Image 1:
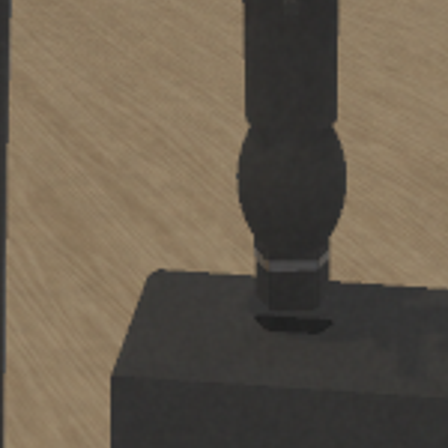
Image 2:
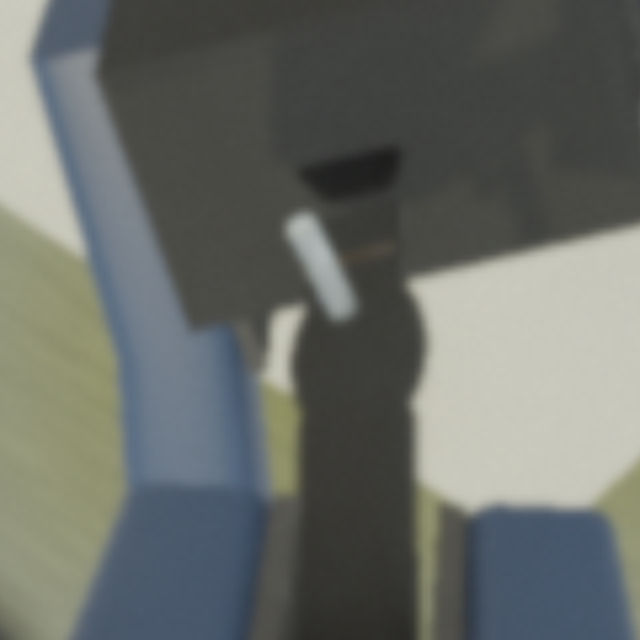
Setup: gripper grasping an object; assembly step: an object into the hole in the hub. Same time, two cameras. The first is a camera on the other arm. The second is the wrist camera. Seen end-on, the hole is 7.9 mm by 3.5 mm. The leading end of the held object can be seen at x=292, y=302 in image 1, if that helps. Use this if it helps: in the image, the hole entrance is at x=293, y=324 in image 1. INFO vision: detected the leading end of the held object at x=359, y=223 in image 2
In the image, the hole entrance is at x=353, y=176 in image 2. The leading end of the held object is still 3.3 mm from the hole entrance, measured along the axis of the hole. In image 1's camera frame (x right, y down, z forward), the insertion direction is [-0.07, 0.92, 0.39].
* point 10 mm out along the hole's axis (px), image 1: x=298, y=229
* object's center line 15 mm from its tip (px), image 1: x=291, y=165
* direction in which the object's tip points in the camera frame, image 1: [-0.02, 0.83, 0.55]
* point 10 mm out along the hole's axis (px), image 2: x=351, y=248
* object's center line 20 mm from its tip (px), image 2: x=357, y=423
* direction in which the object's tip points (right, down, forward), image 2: [-0.03, -0.63, 0.78]
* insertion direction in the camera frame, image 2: [-0.03, -0.47, 0.88]
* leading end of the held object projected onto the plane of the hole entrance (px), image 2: x=360, y=200
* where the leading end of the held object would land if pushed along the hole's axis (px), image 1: x=291, y=334
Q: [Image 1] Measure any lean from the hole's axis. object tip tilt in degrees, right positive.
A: 3
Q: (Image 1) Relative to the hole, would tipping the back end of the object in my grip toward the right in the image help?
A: Yes
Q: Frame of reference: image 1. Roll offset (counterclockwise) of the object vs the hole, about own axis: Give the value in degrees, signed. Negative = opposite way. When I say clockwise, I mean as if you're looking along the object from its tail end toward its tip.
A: 4
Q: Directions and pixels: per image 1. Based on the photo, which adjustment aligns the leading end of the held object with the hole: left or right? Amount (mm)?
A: 0 mm
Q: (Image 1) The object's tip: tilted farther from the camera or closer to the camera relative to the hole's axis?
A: farther
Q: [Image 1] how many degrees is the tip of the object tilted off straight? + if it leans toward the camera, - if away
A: -10°
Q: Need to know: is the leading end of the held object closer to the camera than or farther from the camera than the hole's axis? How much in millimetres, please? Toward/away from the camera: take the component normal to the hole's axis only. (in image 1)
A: 2 mm closer
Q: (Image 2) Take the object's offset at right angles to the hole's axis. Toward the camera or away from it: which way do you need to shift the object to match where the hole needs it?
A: Toward
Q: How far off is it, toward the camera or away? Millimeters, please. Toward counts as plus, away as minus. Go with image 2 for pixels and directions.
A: -2 mm
